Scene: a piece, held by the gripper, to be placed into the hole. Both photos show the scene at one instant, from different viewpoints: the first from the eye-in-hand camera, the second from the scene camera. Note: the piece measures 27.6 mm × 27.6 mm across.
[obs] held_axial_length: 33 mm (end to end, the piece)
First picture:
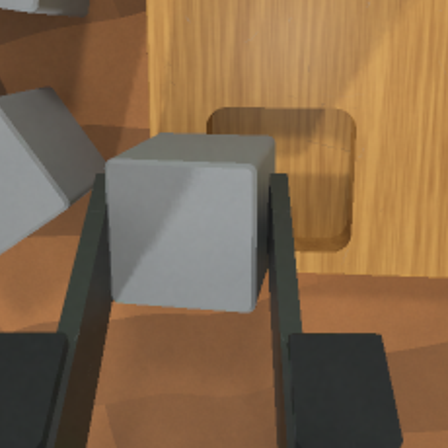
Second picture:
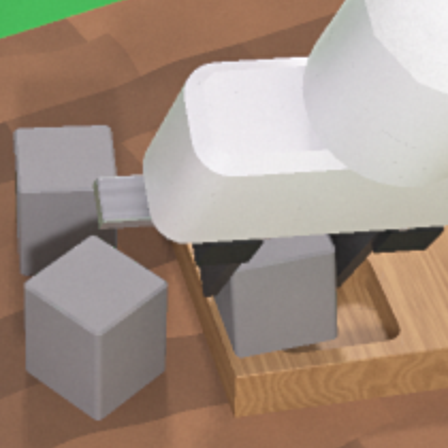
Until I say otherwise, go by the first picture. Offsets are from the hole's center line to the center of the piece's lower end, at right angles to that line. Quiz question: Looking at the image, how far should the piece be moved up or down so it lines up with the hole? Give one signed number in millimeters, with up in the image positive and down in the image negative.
+2.8 mm
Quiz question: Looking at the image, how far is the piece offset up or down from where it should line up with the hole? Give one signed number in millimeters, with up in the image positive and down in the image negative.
-2.8 mm
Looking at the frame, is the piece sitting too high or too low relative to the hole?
Too low
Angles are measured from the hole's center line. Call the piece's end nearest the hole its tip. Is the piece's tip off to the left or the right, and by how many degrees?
The right, 4.7°
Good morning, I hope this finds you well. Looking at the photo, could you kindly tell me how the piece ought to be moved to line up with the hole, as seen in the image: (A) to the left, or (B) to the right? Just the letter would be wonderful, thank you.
B
